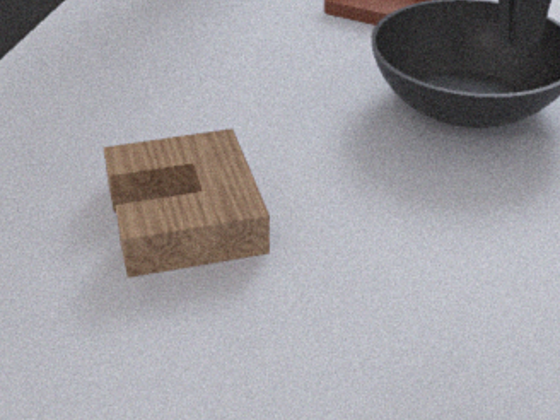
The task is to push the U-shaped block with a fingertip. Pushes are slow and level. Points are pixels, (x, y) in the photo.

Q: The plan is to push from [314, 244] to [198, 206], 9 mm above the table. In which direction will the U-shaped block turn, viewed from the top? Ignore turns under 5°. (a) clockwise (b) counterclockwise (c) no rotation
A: a
